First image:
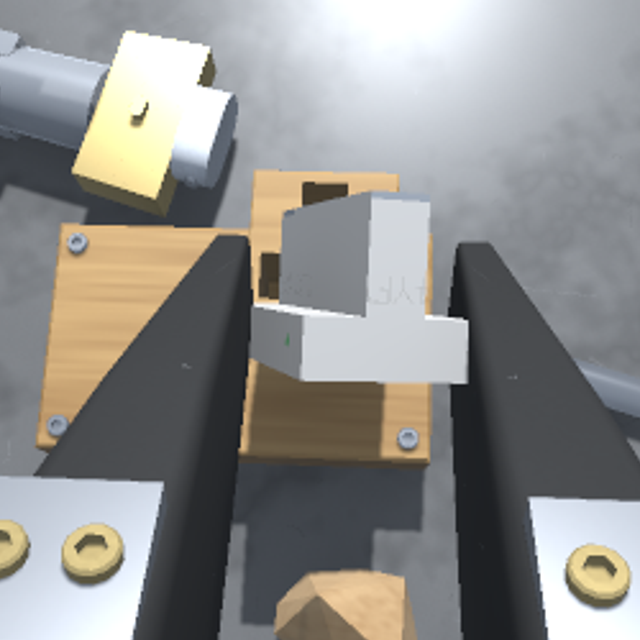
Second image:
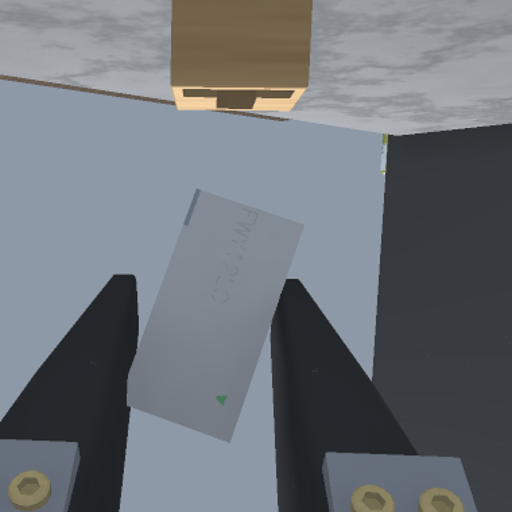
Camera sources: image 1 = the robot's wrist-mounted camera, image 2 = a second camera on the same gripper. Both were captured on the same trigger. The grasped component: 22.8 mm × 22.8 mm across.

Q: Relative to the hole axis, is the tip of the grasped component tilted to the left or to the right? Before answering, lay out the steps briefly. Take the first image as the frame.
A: Tip at (301, 282)
30 mm back along its center line: (357, 285)
If it were straight, that would be at (291, 218)
The difference has a component of 58.4 px to the right
At about 7.4 px/mm, that's 58.4 / 7.4 = 7.9 mm
Its back end leans asin(7.9 / 30) = 15° that way, so its tip points to the left
Answer: Left
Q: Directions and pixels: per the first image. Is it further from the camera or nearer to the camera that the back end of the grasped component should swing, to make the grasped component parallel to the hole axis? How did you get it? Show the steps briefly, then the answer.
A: Tip at (301, 282)
30 mm back along its center line: (357, 285)
If it were straight, that would be at (291, 218)
The difference has a component of 67.3 px nearer to the camera
At about 7.03 px/mm, that's 67.3 / 7.03 = 9.6 mm
Its back end leans asin(9.6 / 30) = 19° that way, so its tip points further from the camera
Answer: Further
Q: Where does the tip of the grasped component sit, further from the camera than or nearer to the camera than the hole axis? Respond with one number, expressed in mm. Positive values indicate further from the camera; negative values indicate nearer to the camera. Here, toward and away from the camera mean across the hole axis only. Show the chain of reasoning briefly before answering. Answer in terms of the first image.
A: The first image: tip at (301, 282), hole at (323, 240)
The second image: tip at (245, 223), hole at (236, 99)
Let g be the gap along the axis, d the offset away from the first image's camera, and s the offset to the right in the first image
s ≈ -4.7 mm
In the first image it looks -6.6 mm out along the axis: 0.33 g + 0.94 d + 0.03 s = -6.6
In the second image it looks 25.3 mm out along the axis: 0.98 g + 0.17 d + 0.02 s = 25.3
Solving: g = 28.9 mm, d = -17.0 mm
Answer: -17.0
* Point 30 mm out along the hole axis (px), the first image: (319, 181)
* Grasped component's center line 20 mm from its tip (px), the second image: (215, 308)
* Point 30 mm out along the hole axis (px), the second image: (231, 228)
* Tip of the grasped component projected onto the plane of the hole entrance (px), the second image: (250, 84)
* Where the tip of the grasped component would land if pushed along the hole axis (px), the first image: (308, 325)
